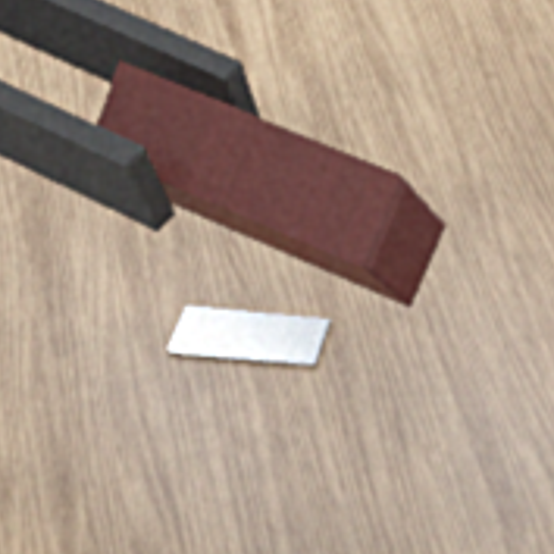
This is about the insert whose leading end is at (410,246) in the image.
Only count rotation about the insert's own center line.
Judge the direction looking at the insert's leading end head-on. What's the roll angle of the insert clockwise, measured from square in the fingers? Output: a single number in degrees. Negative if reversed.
-28

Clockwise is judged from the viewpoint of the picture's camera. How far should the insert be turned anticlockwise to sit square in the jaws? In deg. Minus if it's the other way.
-28

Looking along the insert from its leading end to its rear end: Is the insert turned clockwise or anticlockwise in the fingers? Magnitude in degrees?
anticlockwise, 28°

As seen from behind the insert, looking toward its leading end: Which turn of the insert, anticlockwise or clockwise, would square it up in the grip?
anticlockwise
